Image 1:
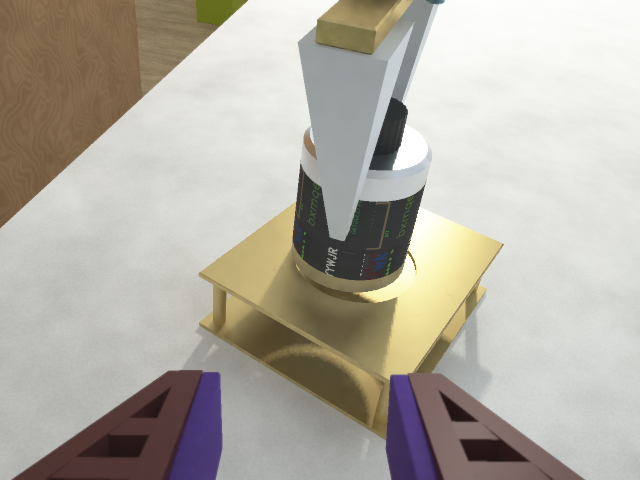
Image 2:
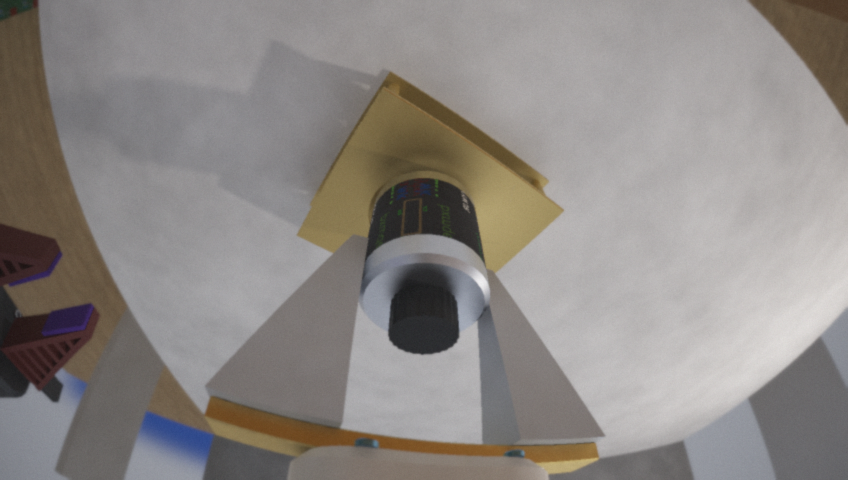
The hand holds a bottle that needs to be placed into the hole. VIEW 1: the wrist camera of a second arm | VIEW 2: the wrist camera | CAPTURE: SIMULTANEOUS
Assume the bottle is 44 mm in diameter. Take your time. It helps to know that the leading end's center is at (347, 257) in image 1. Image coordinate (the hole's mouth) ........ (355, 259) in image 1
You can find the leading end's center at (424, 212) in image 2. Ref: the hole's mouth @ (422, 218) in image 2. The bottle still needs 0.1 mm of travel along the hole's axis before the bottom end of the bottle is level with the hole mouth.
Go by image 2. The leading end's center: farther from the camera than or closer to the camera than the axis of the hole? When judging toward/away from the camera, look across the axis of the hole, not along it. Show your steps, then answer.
Image 2: leading end at (424, 212), hole at (422, 218)
Image 1: leading end at (347, 257), hole at (355, 259)
Let g be the gap along the axis, d the offset away from image 2's camera, and s the offset to the right in image 2
s ≈ 1.0 mm
In image 2 it looks -2.5 mm out along the axis: 0.6 g + 0.8 d = -2.5
In image 1 it looks -3.3 mm across the axis (right is positive): 0.98 d - 0.18 s = -3.3
Solving: g = 0.1 mm, d = -3.2 mm
Answer: Closer

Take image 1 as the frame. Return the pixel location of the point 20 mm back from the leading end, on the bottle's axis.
(354, 215)

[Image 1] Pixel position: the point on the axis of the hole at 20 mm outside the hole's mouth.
(363, 218)

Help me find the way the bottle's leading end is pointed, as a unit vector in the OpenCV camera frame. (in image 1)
[-0.10, 0.79, 0.61]

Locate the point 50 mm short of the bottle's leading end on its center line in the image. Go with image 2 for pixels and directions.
(423, 302)

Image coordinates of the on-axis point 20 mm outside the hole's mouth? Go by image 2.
(421, 248)

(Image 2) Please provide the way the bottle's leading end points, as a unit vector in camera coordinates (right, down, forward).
[0.00, -0.65, 0.76]

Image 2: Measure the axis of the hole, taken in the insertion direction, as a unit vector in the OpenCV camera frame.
[0.00, -0.65, 0.76]

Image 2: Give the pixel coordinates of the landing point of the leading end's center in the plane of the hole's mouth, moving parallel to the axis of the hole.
(424, 212)

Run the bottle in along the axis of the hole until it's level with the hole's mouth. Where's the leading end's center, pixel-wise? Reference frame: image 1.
(347, 257)
